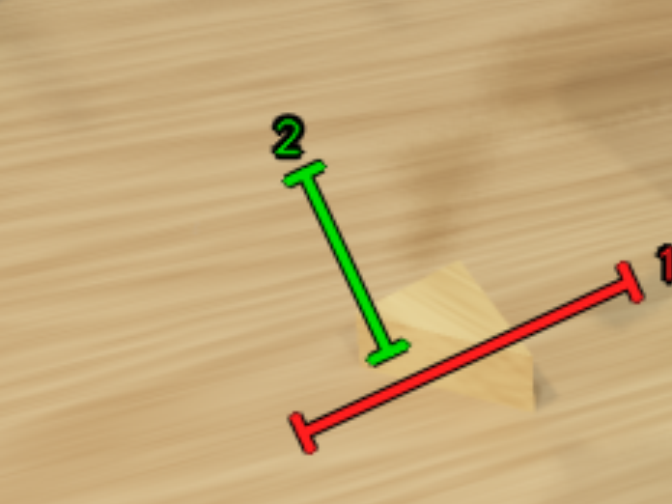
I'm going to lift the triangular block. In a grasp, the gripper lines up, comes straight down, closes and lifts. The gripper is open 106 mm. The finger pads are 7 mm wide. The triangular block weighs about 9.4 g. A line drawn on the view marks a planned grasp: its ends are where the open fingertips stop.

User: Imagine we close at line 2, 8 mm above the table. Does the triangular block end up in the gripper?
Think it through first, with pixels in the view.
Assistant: Open fingertips: [304, 173] and [388, 352]
Way in: a finger hits the triangular block at [405, 326].
Answer: No
